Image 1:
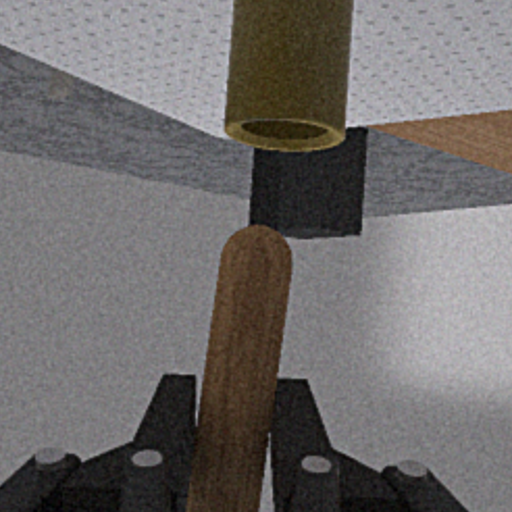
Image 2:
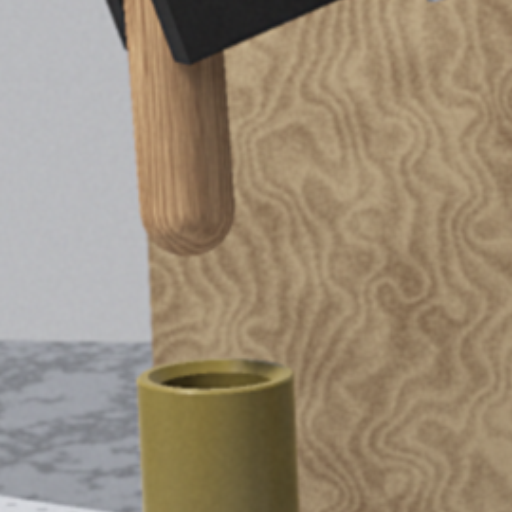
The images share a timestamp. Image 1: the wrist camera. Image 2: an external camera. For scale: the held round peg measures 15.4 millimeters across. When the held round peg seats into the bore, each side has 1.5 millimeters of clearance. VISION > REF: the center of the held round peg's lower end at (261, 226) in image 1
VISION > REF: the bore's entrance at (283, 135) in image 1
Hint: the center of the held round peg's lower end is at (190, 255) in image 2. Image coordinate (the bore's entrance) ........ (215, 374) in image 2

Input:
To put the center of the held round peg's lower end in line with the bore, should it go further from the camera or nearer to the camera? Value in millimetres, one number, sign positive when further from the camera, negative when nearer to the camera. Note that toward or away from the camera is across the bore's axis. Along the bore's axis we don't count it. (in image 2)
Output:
-2

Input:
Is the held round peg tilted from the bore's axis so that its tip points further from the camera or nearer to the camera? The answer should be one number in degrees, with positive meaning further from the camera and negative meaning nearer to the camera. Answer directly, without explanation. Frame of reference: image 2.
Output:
-3.4

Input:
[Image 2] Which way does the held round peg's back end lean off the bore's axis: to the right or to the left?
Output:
left

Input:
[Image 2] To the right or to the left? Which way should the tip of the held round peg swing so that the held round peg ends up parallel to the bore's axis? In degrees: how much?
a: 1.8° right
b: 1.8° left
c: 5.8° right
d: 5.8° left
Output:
b

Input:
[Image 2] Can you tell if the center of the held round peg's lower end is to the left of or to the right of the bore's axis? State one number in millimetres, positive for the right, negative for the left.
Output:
-3
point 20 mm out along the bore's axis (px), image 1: (276, 231)
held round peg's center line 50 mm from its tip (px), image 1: (227, 465)
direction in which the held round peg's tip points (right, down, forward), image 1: [0.14, -0.99, 0.05]
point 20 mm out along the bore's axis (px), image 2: (210, 250)
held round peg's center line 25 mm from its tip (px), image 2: (179, 100)
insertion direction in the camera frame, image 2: [0.05, 0.99, 0.10]
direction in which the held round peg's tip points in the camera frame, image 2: [0.07, 1.00, 0.04]
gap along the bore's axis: 19 mm
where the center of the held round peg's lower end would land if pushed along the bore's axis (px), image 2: (195, 372)
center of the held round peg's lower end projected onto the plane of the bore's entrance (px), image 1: (268, 137)
